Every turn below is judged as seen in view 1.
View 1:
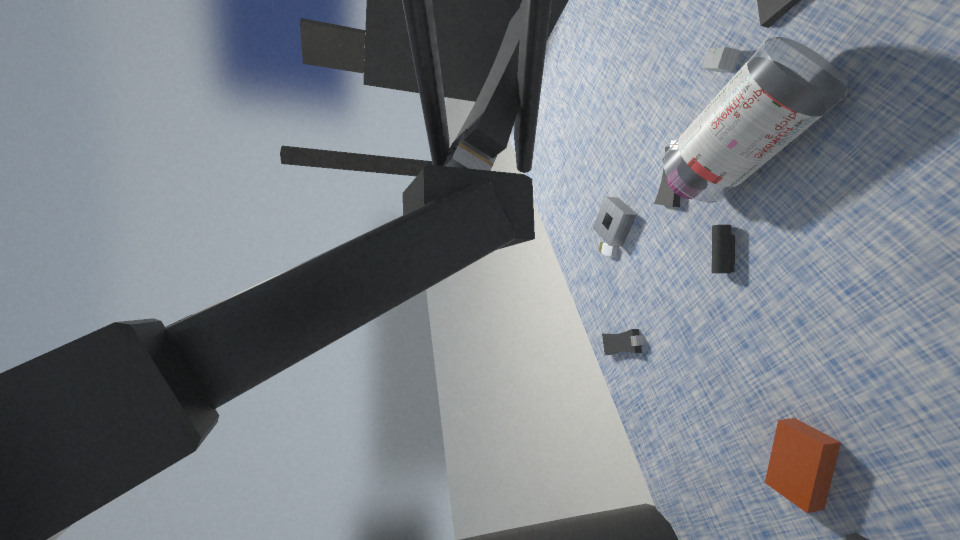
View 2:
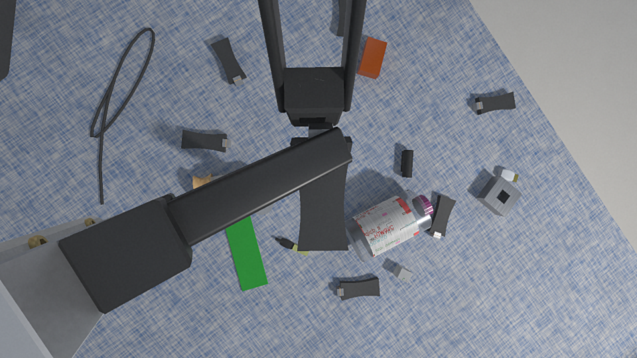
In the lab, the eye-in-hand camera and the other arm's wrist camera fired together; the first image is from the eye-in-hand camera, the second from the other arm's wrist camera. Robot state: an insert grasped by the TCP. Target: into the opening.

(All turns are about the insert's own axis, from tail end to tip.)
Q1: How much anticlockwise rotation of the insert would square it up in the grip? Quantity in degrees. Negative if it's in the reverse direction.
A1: 27

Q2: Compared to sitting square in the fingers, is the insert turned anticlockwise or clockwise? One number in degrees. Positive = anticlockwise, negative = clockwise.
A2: -27
